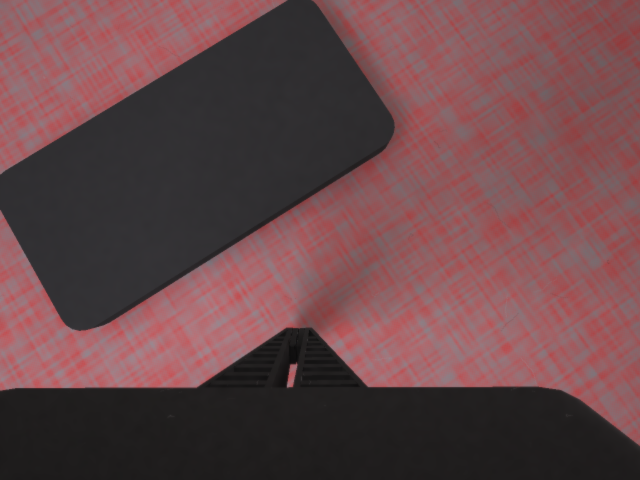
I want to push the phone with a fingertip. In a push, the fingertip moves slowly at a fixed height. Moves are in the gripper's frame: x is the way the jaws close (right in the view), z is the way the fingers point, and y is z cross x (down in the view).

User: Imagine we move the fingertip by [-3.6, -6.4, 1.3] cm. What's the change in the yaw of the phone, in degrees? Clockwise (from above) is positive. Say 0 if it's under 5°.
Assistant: 0
